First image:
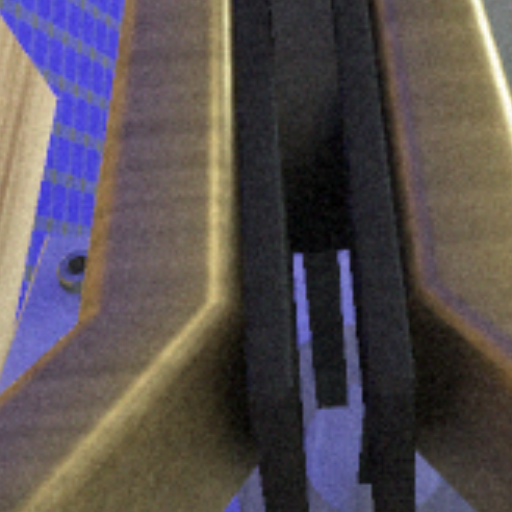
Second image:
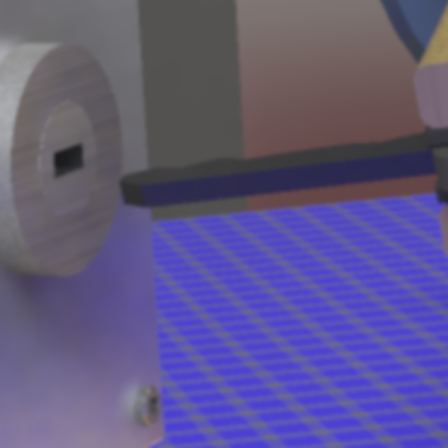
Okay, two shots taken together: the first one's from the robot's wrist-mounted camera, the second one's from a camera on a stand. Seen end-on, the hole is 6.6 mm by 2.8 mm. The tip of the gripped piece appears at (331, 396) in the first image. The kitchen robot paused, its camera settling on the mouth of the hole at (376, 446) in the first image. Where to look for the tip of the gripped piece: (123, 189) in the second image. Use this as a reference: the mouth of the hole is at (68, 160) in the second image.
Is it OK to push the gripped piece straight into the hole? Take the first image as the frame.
No. Tilt the gripped piece's back end 3° left and 11° away from the camera, pivoting on its tip. Turn it 10° clockwise, as seen from its back end. Shift the gripped piece 2.9 mm right and 0.8 mm toward the camera. Then push it straight in.
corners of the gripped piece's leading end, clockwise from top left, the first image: (315, 385), (346, 383), (348, 406), (317, 409)
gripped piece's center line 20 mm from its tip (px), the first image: (321, 266)
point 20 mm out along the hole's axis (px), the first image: (348, 283)
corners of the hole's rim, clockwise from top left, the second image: (52, 152), (82, 141), (84, 167), (54, 179)
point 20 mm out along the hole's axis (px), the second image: (241, 162)
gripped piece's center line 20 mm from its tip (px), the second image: (310, 167)
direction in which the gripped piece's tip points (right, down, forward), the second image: [-0.89, 0.09, 0.44]
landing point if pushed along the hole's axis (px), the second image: (70, 188)
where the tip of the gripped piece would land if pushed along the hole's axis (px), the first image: (341, 445)
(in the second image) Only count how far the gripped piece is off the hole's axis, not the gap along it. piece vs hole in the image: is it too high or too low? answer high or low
low
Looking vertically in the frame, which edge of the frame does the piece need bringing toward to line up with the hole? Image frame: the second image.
The top edge
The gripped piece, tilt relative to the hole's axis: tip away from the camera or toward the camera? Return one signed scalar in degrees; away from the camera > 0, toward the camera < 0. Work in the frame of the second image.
-9
